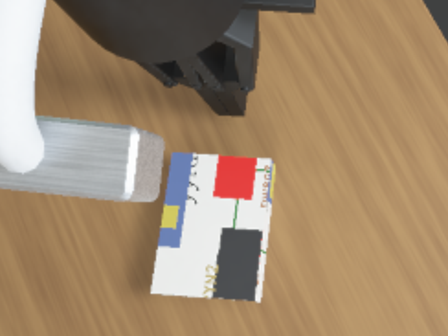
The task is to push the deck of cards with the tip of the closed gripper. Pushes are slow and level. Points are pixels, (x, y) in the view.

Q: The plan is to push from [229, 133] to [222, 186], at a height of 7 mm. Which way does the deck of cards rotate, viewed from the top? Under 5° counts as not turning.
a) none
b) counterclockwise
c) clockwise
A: a
